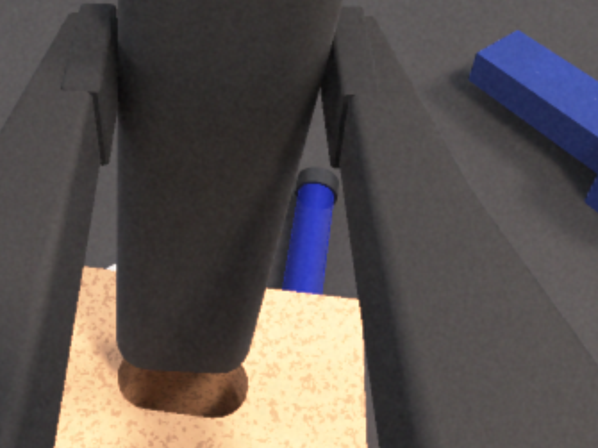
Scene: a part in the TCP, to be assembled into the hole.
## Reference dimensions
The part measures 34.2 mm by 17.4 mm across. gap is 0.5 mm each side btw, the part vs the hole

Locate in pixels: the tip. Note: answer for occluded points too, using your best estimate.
[183, 337]

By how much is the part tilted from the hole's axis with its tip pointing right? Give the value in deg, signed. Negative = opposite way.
-3

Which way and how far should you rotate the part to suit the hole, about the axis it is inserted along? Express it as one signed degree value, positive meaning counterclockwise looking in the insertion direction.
-6°

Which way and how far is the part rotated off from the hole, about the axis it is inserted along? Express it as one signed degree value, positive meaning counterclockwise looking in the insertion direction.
+6°

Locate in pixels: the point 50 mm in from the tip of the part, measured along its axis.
[198, 228]

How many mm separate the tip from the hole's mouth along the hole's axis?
18.2 mm

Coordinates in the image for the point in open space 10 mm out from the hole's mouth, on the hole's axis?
[182, 360]

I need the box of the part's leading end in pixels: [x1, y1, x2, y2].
[116, 303, 250, 373]

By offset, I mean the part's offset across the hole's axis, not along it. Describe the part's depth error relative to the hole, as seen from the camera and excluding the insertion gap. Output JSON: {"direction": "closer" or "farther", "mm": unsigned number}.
{"direction": "farther", "mm": 1.8}

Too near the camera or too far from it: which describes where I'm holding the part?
Too far from it.

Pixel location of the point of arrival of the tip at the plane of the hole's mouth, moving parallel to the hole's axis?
[183, 372]

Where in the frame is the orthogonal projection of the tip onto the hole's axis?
[183, 344]

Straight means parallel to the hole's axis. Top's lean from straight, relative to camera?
4° toward the camera.

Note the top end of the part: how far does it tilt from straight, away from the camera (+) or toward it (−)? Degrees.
-4°

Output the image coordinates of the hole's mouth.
[182, 379]
